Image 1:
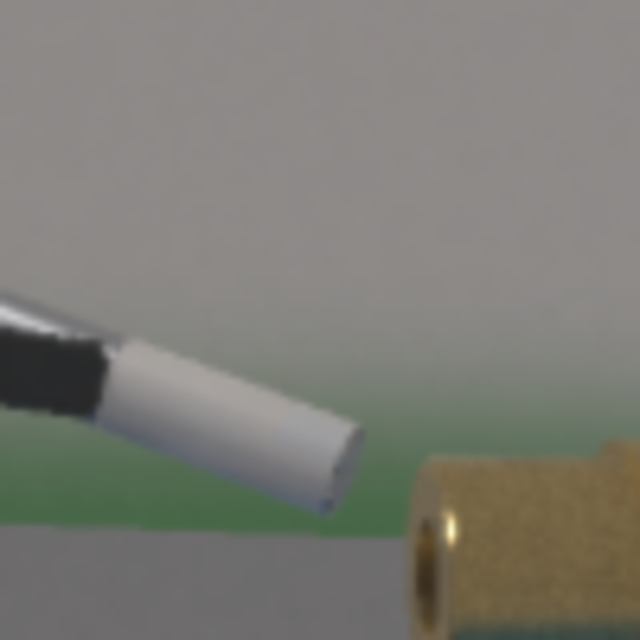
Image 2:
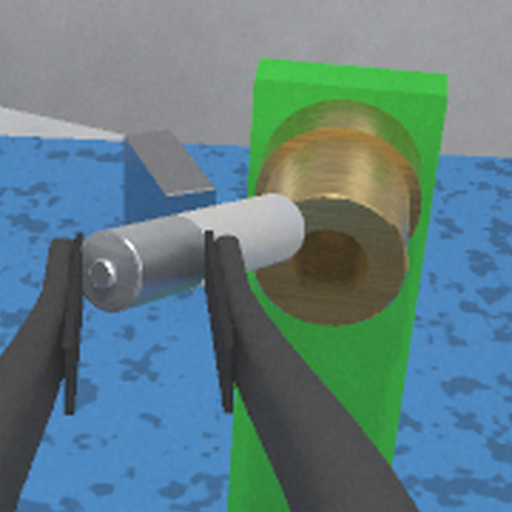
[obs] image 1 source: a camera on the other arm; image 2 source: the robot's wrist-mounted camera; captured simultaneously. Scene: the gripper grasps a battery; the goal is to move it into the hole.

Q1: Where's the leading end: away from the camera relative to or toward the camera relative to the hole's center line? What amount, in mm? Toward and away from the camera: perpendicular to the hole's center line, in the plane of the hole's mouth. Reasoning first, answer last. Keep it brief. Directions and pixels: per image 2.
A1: Image 2: leading end at (275, 227), hole at (328, 263)
Image 1: leading end at (346, 472), hole at (427, 578)
Let g be the gap along the axis, d the offset away from image 2's camera, and s the offset to the right in image 2
s ≈ -9.2 mm
In image 2 it looks -4.4 mm out along the axis: 0.52 g + 0.85 d + 0.04 s = -4.4
In image 1 it looks 8.5 mm out along the axis: 0.98 g + 0.06 d - 0.19 s = 8.5
Solving: g = 7.5 mm, d = -9.3 mm
So: Toward, 9.3 mm
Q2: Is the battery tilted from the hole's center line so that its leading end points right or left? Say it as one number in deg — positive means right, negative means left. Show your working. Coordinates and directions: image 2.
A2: Leading end at (275, 227)
30 mm back along its center line: (168, 255)
If it were straight, that would be at (251, 337)
The difference has a component of 95.8 px left
At about 7.45 px/mm, that's 95.8 / 7.45 = 12.9 mm
Its back end leans asin(12.9 / 30) = 25° that way, so its leading end points right
So: 25
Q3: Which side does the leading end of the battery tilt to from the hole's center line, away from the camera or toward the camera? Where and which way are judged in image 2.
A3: Away
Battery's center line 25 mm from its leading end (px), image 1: (138, 392)
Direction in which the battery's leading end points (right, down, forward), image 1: [0.94, 0.35, -0.04]
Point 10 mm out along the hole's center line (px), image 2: (324, 296)
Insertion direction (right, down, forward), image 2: [0.20, -0.51, 0.84]
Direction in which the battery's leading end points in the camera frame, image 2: [0.57, -0.15, 0.81]
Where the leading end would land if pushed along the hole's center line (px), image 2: (280, 204)
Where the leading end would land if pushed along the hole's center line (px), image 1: (414, 471)
